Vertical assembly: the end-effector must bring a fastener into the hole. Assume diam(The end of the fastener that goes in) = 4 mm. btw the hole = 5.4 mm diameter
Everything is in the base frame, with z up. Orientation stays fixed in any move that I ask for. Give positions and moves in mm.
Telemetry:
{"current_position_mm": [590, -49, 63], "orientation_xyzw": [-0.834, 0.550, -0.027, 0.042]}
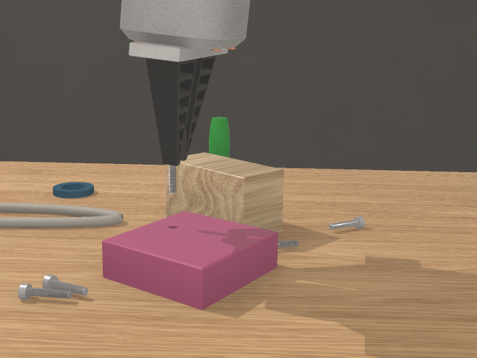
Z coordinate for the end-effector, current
63 mm

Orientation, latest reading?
[-0.834, 0.550, -0.027, 0.042]
